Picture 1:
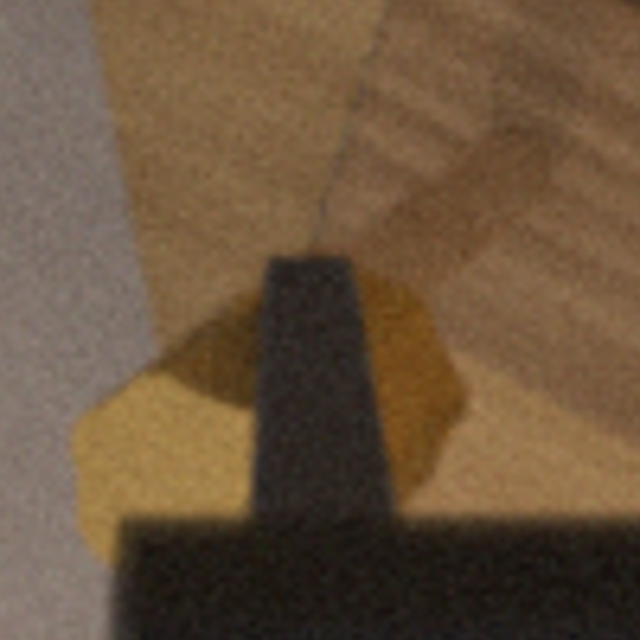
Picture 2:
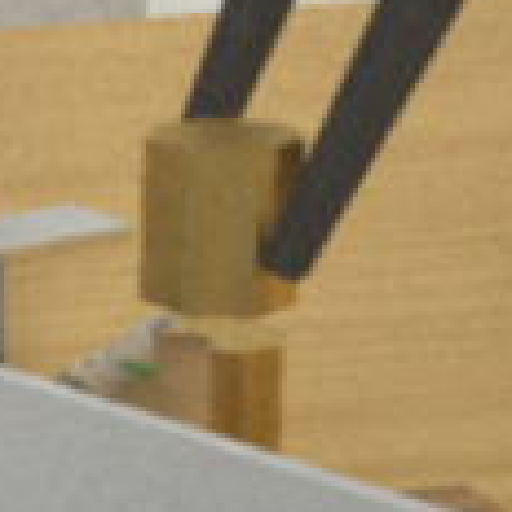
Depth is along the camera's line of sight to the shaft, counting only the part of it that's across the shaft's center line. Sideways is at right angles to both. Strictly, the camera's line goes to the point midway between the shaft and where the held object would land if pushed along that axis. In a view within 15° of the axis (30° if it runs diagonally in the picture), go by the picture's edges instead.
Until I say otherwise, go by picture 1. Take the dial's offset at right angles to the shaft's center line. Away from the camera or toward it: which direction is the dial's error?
Toward the camera.
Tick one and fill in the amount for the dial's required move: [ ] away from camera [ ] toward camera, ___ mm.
Away from camera, 2 mm
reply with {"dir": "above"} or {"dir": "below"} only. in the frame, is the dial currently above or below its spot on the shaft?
{"dir": "below"}
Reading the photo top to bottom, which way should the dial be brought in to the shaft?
Toward the top
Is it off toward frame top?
No
